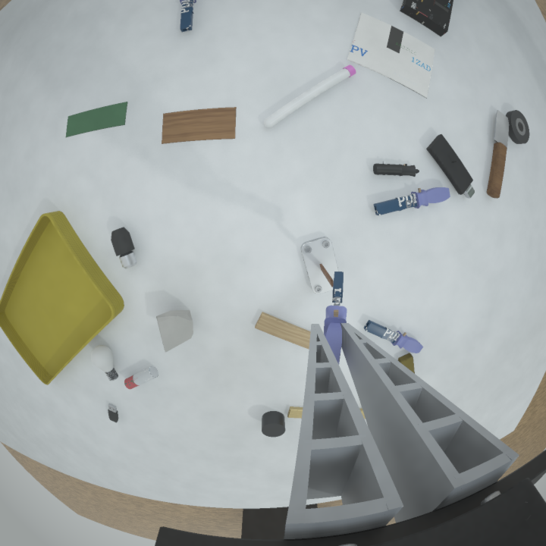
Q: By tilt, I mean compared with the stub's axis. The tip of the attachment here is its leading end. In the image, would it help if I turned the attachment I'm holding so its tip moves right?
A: No
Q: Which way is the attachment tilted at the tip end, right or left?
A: Right
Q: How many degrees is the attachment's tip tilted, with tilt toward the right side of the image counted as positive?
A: 15°
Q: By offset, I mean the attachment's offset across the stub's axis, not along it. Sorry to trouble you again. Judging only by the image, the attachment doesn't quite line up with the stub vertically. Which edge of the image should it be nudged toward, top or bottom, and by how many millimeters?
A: Bottom, 5.4 mm
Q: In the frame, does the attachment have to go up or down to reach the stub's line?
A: It has to go down in the frame.
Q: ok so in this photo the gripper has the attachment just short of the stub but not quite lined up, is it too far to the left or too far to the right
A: too far to the right
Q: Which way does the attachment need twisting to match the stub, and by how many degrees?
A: Counterclockwise, 13°
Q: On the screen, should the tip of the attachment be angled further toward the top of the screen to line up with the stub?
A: No
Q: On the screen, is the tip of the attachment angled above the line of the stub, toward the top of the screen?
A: Yes
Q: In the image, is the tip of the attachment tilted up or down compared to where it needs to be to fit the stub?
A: up
